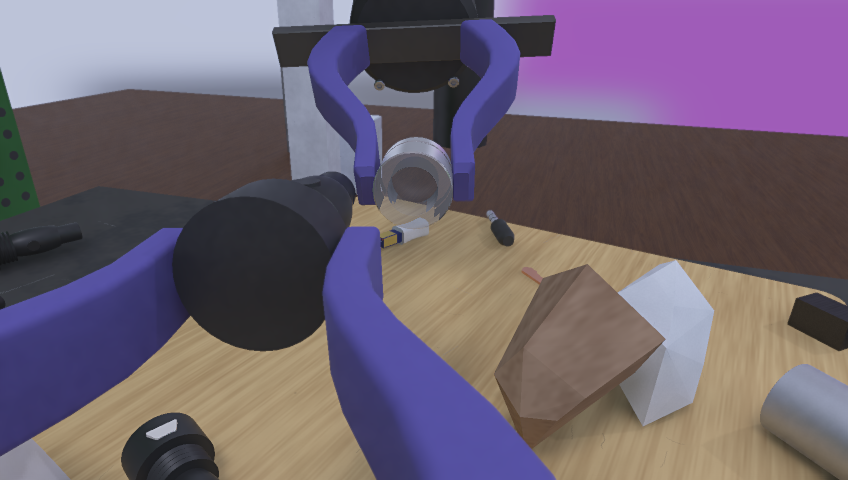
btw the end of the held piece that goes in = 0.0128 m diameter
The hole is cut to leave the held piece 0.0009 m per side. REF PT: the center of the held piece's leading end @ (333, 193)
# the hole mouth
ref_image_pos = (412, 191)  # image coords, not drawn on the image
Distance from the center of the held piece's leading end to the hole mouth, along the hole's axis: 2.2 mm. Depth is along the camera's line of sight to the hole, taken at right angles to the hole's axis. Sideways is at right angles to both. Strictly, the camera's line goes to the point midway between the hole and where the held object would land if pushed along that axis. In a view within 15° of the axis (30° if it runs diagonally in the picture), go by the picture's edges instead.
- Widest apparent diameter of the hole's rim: 51 px
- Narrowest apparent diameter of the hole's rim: 48 px
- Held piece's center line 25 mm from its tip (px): (312, 215)
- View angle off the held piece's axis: 17°
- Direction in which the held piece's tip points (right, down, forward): [0.05, -0.30, 0.95]
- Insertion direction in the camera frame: [0.04, -0.36, 0.93]
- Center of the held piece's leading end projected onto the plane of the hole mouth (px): (335, 191)
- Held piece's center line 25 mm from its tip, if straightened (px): (313, 222)

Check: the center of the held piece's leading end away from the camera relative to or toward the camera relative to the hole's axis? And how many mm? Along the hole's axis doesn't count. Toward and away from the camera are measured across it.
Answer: 10 mm away

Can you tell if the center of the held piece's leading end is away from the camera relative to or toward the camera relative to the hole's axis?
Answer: Away

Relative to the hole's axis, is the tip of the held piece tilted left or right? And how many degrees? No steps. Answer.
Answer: 2° right

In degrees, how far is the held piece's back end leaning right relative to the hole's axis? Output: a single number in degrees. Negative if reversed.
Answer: -2

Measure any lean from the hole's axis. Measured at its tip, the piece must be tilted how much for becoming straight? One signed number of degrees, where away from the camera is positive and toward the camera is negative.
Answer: -4°
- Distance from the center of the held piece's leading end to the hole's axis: 22 mm
